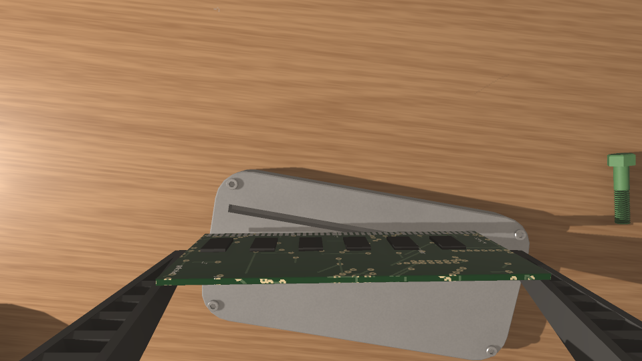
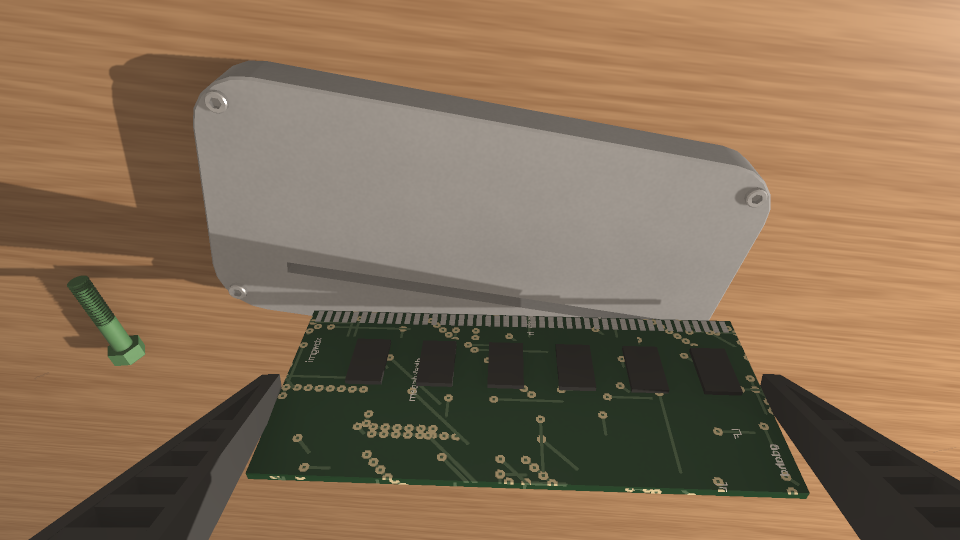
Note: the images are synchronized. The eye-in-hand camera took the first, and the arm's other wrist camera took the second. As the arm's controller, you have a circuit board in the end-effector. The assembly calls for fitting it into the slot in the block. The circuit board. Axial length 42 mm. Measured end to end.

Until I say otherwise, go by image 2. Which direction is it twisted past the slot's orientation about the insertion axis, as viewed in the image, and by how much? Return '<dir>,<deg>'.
counterclockwise,10
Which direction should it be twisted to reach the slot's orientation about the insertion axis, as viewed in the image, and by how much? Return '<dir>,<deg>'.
clockwise,10
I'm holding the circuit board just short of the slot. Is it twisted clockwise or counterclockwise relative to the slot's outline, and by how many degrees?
Counterclockwise, 10 degrees.
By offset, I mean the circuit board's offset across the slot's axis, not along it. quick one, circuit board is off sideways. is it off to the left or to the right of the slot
to the right
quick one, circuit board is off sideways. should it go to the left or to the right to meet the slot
to the left
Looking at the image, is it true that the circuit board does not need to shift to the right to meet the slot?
Yes
